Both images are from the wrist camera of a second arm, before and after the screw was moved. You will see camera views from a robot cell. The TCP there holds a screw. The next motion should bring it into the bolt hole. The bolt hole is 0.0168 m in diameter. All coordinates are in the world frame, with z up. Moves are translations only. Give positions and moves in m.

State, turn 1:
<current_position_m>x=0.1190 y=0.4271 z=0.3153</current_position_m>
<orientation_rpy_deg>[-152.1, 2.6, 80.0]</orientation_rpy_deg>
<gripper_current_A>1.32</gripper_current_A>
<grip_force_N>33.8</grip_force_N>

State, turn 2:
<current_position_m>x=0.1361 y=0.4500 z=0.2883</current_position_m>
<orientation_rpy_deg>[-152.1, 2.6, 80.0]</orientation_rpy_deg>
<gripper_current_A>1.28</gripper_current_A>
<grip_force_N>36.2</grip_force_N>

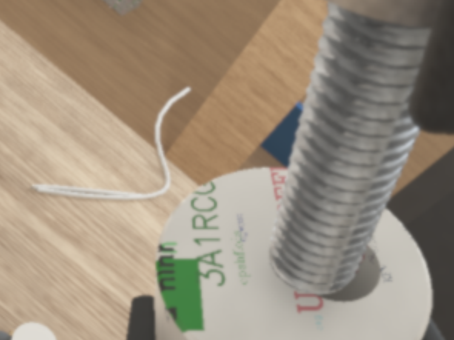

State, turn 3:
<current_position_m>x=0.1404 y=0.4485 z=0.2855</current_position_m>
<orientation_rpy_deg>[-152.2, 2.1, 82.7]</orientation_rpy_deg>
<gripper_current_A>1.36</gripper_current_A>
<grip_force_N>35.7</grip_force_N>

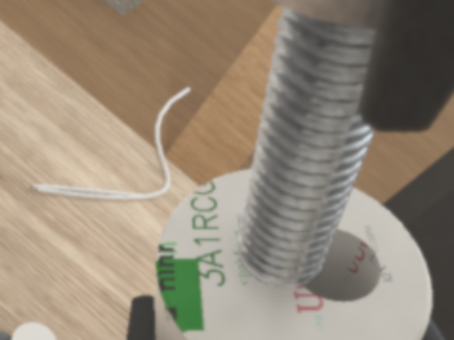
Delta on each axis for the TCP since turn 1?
x=0.0214 y=0.0214 z=-0.0298
